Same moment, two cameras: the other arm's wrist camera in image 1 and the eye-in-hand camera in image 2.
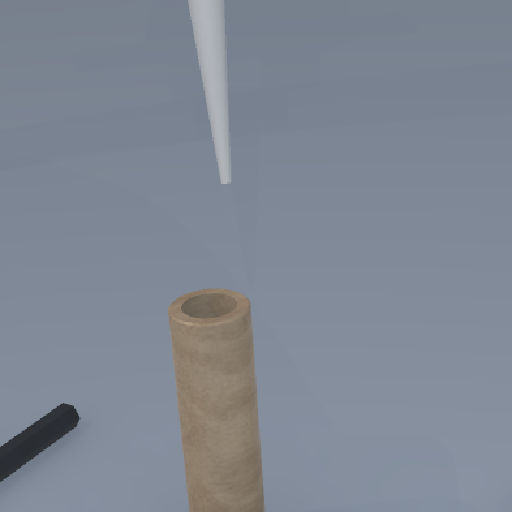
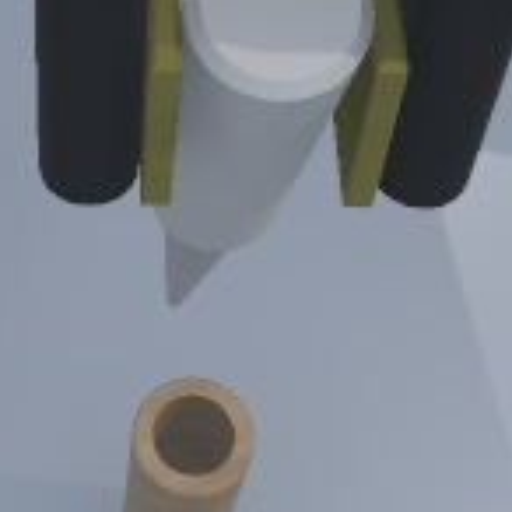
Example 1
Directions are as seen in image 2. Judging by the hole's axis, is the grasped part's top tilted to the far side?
No
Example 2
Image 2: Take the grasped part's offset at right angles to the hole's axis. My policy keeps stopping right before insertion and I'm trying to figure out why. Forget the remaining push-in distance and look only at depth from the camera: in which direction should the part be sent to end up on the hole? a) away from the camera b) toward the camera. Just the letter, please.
b
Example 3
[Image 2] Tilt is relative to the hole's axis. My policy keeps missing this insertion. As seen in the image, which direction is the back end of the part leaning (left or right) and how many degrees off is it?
Right, 3 degrees
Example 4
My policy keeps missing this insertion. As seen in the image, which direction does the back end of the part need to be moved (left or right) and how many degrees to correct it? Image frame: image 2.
Left, 3 degrees
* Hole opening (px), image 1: x=209, y=305
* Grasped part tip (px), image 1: x=226, y=182
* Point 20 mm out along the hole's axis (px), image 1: x=200, y=210
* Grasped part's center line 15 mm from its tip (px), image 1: x=216, y=98
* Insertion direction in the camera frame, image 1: [0.08, 0.87, 0.49]
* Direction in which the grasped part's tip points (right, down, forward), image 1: [0.11, 0.95, 0.31]
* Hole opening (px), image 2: x=193, y=435
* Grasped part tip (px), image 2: x=174, y=299
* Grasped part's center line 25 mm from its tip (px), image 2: x=189, y=256
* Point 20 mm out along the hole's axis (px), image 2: x=204, y=385
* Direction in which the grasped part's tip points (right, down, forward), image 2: [-0.01, 0.31, 0.95]
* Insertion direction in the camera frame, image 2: [0.00, 0.49, 0.87]
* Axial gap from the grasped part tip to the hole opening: 28 mm
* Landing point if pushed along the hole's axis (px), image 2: x=162, y=376
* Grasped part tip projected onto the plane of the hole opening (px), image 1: x=236, y=320
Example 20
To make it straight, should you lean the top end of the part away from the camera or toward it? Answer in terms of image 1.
toward
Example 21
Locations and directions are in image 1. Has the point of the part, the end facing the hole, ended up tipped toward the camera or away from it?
Toward the camera
